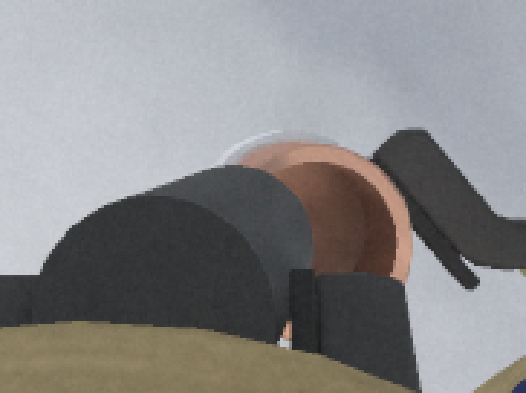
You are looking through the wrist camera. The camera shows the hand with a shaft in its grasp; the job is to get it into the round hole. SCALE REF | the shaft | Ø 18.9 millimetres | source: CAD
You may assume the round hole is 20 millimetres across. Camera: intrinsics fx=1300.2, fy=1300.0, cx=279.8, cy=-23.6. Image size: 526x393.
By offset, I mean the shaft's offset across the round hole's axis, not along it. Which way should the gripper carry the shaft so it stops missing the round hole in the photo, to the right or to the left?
It should carry it to the right.
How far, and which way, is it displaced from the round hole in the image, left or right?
10.5 mm left
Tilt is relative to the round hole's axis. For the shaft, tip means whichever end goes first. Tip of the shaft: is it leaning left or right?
Right.
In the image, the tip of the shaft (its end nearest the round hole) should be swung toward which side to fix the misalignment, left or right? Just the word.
left
